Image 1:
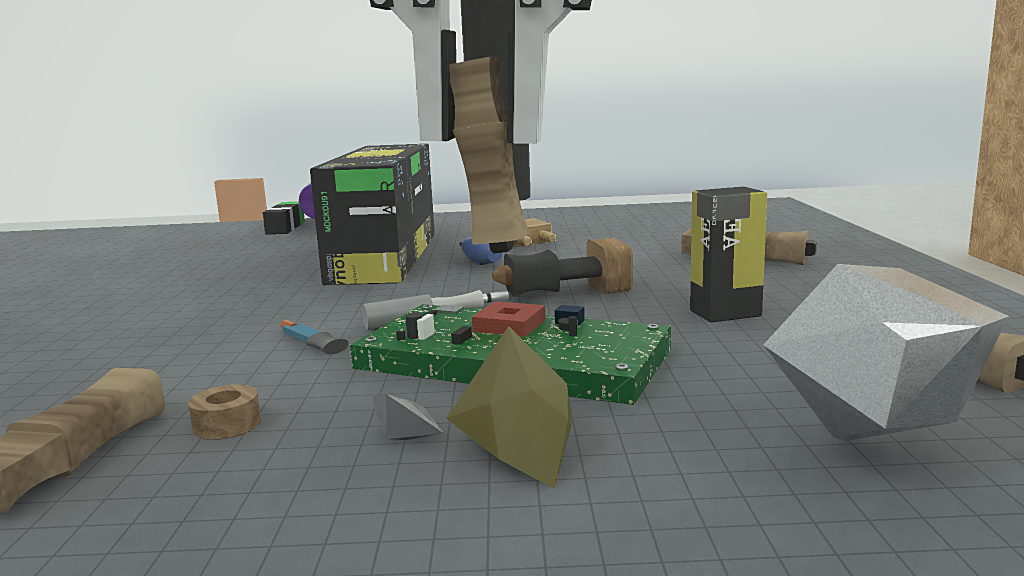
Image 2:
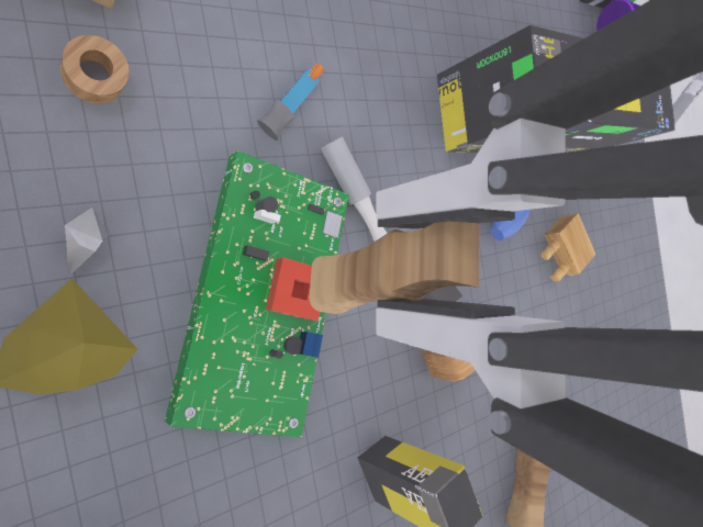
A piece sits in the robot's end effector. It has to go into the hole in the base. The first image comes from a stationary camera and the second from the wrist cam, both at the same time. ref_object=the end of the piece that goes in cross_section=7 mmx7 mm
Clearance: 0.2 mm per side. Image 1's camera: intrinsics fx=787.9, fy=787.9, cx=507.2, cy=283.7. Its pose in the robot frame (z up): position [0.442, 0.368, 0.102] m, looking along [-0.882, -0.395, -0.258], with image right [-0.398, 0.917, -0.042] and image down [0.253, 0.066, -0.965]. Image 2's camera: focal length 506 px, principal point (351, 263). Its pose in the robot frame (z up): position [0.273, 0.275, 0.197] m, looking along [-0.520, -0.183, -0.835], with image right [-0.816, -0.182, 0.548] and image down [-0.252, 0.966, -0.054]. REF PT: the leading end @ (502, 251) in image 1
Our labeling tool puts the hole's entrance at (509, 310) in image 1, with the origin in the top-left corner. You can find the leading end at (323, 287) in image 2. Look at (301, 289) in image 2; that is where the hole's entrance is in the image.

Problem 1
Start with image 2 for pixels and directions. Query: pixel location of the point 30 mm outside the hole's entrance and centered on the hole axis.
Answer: (340, 288)
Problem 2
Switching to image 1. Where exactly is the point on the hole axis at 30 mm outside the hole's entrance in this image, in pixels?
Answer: (505, 233)
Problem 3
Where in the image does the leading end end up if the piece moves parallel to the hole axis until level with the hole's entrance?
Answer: (505, 313)
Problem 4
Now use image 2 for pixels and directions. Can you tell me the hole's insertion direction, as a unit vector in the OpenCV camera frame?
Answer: [-0.55, 0.05, 0.83]
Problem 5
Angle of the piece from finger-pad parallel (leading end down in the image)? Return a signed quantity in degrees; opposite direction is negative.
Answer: 10
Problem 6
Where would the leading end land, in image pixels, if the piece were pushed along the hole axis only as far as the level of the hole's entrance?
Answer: (293, 288)
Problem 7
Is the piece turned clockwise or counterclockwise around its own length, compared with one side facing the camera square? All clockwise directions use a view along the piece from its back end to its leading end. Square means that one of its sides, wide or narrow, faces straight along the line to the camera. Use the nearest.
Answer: clockwise
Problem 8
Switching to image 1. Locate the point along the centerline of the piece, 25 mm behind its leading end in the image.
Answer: (491, 183)
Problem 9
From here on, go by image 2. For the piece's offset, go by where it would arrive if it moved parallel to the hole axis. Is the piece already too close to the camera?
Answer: Yes
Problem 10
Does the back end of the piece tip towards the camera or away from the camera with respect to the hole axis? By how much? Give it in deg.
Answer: away, 1°
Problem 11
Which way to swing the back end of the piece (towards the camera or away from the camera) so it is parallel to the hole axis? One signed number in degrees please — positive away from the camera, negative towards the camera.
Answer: -1
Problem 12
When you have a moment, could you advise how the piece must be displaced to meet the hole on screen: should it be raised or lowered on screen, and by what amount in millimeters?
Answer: Lowered, 0.7 mm
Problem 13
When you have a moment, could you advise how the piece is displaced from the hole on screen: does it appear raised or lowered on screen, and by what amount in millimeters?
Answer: Raised, 0.7 mm
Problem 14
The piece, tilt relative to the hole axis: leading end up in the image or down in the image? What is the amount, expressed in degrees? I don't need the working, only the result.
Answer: down, 7°
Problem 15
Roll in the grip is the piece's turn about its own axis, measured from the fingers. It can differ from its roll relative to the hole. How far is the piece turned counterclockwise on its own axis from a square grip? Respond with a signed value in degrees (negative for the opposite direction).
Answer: -11
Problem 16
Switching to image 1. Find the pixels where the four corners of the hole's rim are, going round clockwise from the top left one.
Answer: (496, 312), (504, 307), (521, 308), (514, 314)
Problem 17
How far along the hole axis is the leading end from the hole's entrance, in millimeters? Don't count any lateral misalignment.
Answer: 24.0 mm
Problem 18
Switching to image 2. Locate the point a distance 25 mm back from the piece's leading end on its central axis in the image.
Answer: (363, 276)
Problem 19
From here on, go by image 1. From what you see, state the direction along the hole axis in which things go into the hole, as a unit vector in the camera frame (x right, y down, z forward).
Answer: [0.04, 0.97, 0.26]
